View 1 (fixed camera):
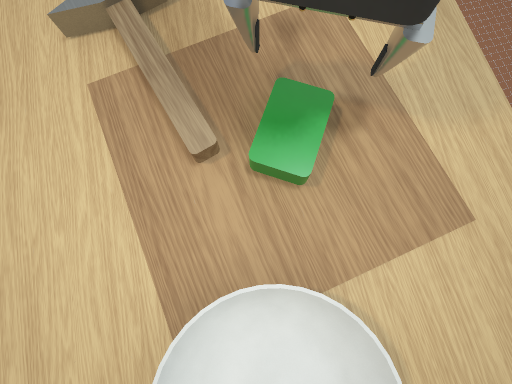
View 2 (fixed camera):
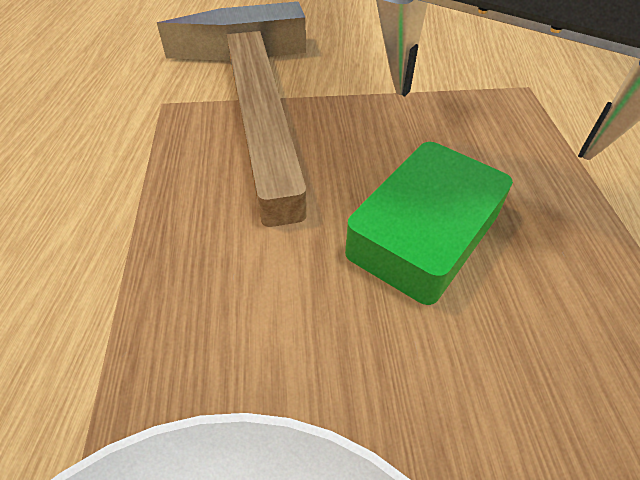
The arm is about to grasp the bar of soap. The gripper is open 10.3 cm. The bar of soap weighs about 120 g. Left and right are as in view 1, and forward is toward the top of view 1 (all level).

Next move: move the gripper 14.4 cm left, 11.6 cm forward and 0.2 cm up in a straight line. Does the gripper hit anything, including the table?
No
